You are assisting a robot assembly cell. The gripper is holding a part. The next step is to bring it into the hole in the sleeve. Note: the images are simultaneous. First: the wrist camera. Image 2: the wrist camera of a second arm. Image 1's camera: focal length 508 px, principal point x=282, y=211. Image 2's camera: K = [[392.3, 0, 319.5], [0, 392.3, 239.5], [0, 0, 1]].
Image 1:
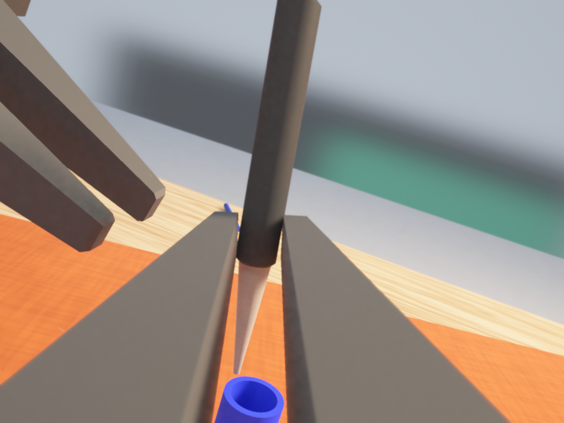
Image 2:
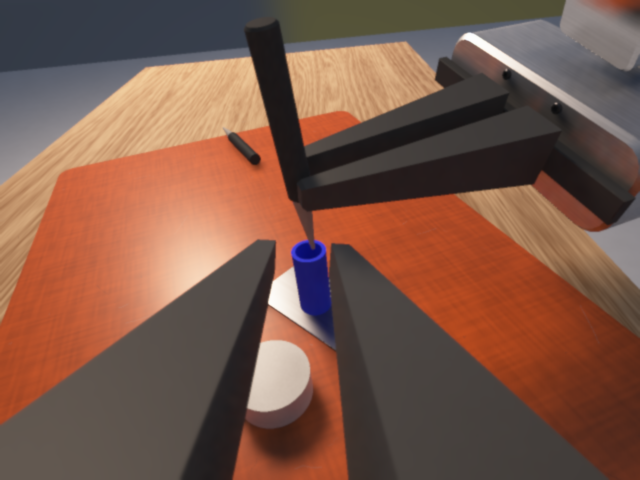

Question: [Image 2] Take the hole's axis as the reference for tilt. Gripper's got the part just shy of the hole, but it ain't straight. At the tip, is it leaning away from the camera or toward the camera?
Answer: Away
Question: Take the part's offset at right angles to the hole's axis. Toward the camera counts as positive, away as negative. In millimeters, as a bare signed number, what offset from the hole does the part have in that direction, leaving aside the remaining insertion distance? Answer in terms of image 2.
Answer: 7
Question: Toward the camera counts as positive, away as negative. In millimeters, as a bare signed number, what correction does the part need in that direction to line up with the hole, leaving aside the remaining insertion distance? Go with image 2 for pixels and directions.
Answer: -7
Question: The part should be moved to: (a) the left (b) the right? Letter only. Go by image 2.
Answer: a
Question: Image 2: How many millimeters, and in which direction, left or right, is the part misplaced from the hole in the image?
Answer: 3 mm, right
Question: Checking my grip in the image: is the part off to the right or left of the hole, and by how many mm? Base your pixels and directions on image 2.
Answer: Right, 3 mm
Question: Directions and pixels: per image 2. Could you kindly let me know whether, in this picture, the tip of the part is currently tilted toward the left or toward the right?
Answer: The tip is tilted toward the right.
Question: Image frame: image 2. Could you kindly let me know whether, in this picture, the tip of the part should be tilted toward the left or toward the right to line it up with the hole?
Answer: The tip should be tilted toward the left.
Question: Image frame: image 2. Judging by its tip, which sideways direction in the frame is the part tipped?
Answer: Right
